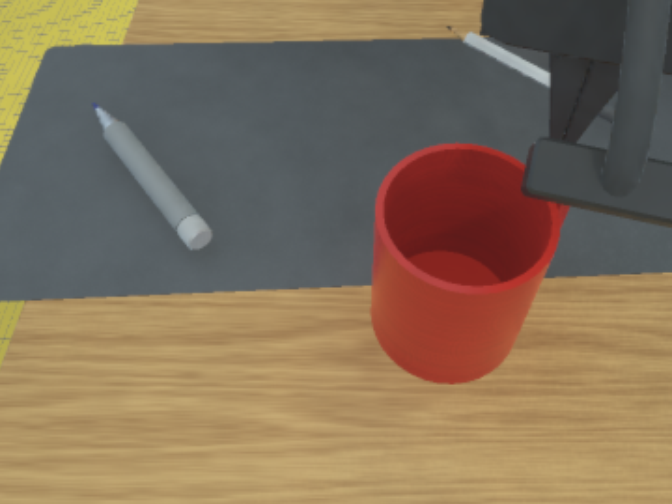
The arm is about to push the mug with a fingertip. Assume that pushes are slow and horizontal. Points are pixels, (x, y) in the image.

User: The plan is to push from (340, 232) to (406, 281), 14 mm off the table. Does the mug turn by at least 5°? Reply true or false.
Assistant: true
